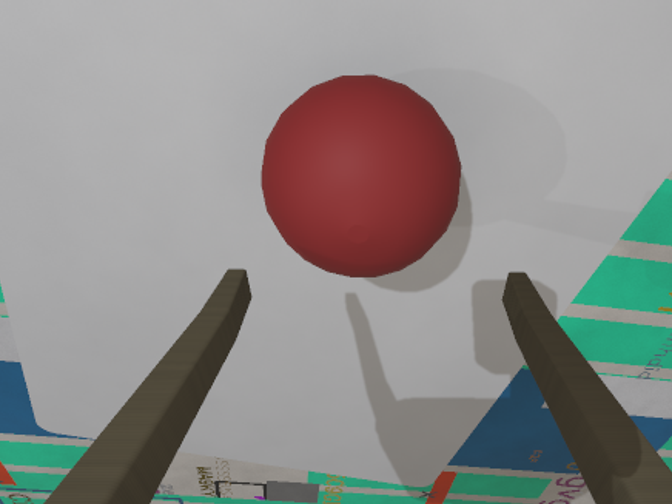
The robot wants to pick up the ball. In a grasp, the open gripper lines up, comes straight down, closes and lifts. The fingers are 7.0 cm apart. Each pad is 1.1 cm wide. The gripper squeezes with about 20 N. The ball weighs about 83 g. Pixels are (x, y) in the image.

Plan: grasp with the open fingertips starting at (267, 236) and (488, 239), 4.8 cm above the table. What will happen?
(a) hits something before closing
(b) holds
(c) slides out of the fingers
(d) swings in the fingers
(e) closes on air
c
